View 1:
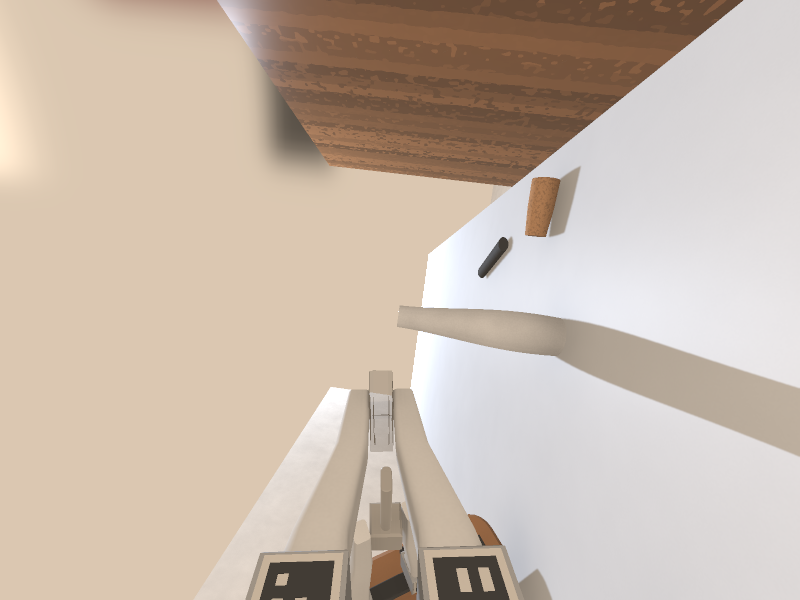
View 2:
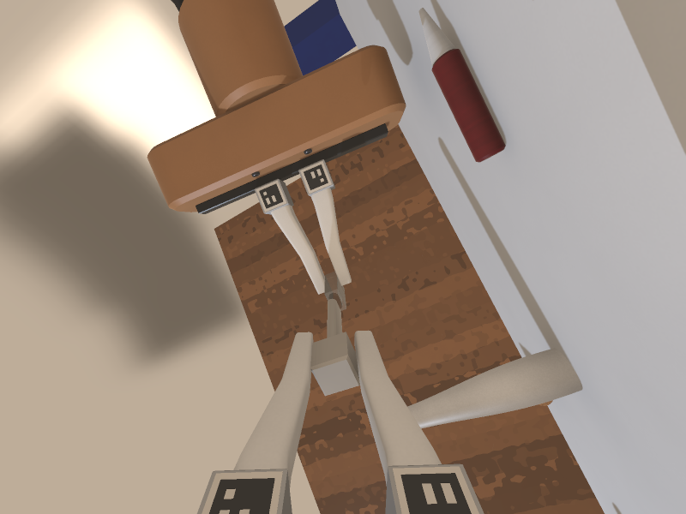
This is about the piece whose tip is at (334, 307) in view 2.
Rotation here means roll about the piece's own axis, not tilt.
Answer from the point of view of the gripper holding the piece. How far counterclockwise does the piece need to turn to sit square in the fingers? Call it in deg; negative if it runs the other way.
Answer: -20.3
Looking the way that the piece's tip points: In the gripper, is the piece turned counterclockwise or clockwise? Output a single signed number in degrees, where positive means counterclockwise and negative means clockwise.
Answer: 20.3
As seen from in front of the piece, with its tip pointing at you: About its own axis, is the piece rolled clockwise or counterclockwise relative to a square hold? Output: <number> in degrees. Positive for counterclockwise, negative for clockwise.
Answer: -20.3
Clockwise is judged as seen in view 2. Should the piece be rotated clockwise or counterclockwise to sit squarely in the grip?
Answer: clockwise
